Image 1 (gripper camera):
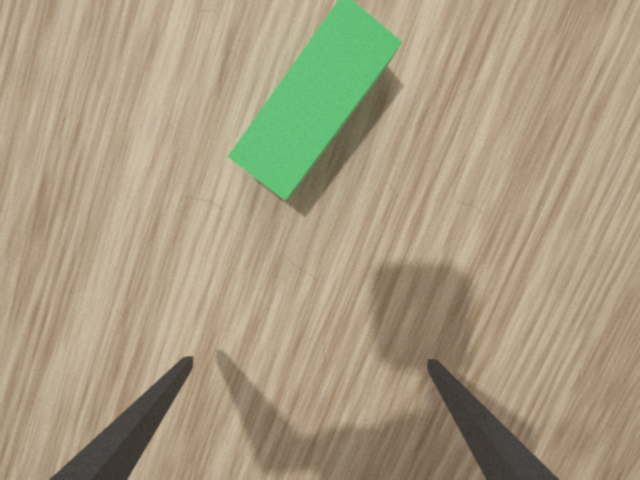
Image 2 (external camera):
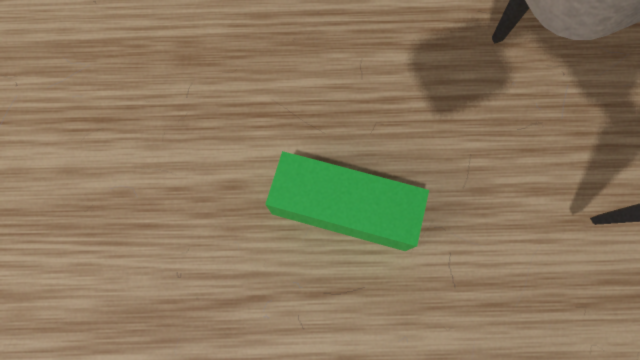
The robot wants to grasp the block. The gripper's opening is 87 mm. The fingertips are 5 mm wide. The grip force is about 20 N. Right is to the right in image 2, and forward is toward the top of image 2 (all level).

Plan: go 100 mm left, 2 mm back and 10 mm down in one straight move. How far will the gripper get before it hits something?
About 69 mm
